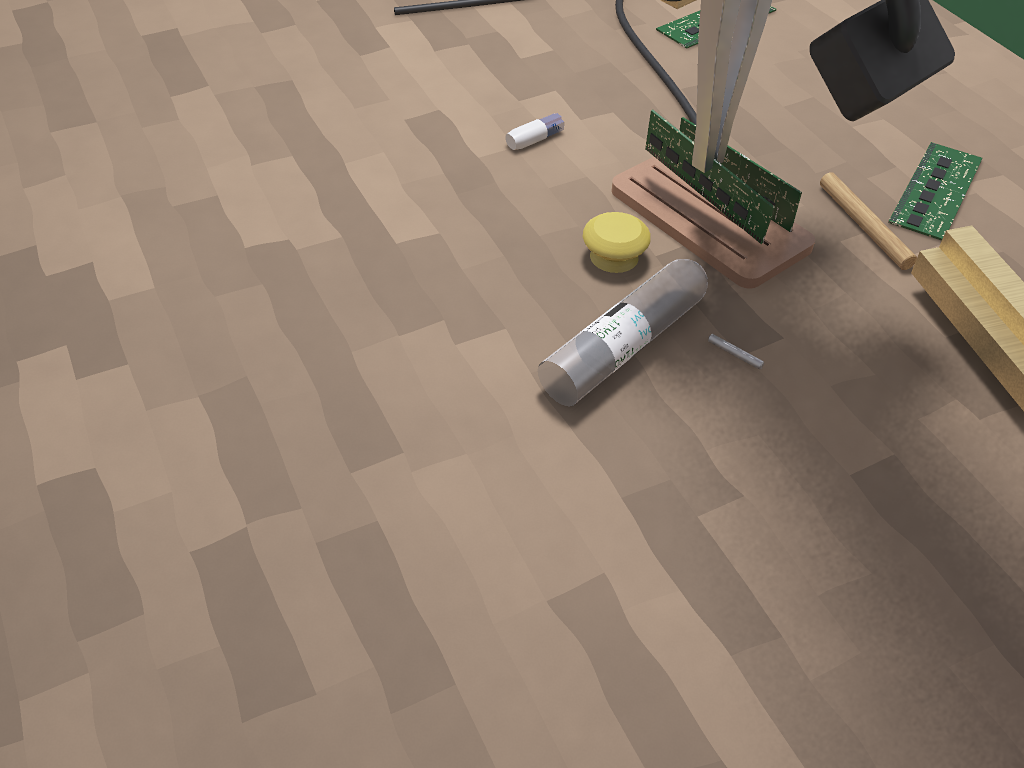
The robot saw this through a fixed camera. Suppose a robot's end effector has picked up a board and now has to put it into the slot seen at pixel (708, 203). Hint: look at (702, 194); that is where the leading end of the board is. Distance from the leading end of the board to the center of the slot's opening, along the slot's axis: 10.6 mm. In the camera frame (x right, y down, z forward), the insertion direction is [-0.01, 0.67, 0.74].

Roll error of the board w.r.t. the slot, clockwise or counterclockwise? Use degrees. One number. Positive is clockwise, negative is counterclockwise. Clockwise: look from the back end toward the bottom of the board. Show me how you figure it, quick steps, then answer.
Across its bottom, its midline runs from (648, 151) to (758, 241)
Matched to the slot, that would run from (650, 149) to (756, 242)
So it's rolled about 2° counterclockwise
Final answer: -2
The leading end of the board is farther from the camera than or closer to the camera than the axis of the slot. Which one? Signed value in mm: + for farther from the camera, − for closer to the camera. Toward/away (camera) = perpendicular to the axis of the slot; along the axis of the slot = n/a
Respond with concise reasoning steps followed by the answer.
Bottom at (702, 194), slot at (708, 203)
Gap along the axis ≈ 10.6 mm
Pushed straight in, it lands at (699, 208)
Its miss has a component of 6.7 px closer to the camera
Scale that way ≈ 1.0 px/mm
Offset = 6.7 / 1.0 = 6.7 mm
Final answer: -6.7
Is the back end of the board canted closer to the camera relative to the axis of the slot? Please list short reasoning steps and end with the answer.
If it were straight, the board would be seen about 53° from end-on
It's seen about 40° from end-on
Its back end leans 53 - 40 = 13° closer to the camera, so its bottom points farther from the camera
Final answer: yes
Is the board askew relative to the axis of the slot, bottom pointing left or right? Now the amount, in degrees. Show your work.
Bottom at (702, 194)
20 mm back along its center line: (707, 173)
If it were straight, that would be at (707, 167)
The difference has a component of 1.1 px right
At about 1.71 px/mm, that's 1.1 / 1.71 = 0.6 mm
Its back end leans asin(0.6 / 20) = 2° that way, so its bottom points left
Final answer: left, 2°
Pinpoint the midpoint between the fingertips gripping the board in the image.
(707, 163)
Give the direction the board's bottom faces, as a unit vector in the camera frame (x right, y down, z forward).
[0.01, 0.47, 0.88]
